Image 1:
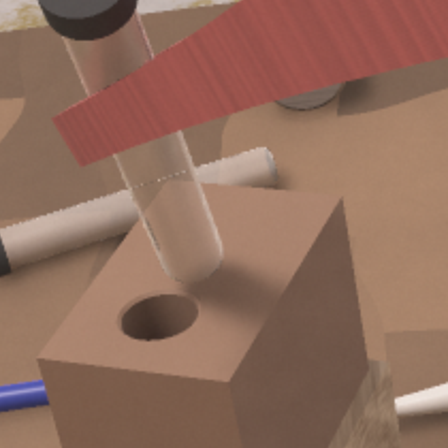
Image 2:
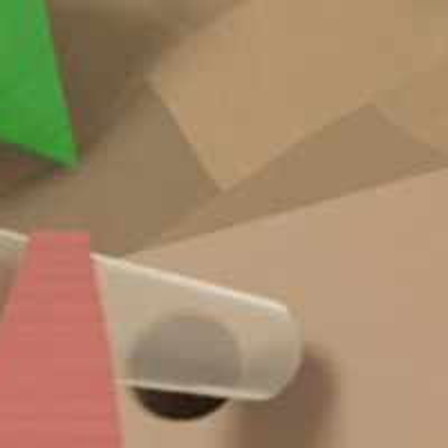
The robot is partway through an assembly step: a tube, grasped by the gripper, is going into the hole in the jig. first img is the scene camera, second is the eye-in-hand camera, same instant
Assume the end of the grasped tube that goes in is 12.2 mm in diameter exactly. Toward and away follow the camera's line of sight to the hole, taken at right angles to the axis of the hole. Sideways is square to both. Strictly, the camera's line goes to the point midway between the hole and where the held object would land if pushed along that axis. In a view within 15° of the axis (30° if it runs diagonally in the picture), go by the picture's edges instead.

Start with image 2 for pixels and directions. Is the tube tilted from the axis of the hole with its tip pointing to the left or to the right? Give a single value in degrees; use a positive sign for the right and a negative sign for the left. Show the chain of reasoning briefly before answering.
Tip at (261, 350)
30 mm back along its center line: (117, 322)
If it were straight, that would be at (225, 232)
The difference has a component of 133.1 px to the left
At about 9.88 px/mm, that's 133.1 / 9.88 = 13.5 mm
Its back end leans asin(13.5 / 30) = 27° that way, so its tip points to the right
So: 27
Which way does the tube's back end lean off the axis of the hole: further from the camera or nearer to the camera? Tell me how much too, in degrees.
8° nearer
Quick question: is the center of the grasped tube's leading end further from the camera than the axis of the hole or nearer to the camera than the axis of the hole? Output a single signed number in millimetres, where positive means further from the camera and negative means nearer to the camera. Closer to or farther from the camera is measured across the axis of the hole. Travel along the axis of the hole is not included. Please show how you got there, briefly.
Image 2: tip at (261, 350), hole at (184, 365)
Image 1: tip at (192, 256), hole at (158, 314)
Let g be the gap along the axis, d the offset away from image 2's camera, and s the offset to the right in image 2
s ≈ 9.6 mm
In image 2 it looks -2.1 mm out along the axis: 0.42 g + 0.9 d - 0.06 s = -2.1
In image 1 it looks 9.3 mm out along the axis: 0.82 g + 0.26 d + 0.52 s = 9.3
Solving: g = 6.8 mm, d = -4.9 mm
So: -4.9
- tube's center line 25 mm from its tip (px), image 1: (167, 193)
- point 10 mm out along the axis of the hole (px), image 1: (149, 272)
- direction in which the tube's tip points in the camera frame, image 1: [0.06, 0.44, 0.89]
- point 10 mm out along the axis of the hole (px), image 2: (170, 333)
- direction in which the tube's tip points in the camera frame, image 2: [0.45, 0.09, 0.89]
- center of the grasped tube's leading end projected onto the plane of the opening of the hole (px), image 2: (268, 371)
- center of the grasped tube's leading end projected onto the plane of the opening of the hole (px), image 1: (198, 285)
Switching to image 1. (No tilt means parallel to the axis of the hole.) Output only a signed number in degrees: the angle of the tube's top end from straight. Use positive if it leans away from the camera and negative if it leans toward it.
-27
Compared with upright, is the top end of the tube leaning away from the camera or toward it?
toward
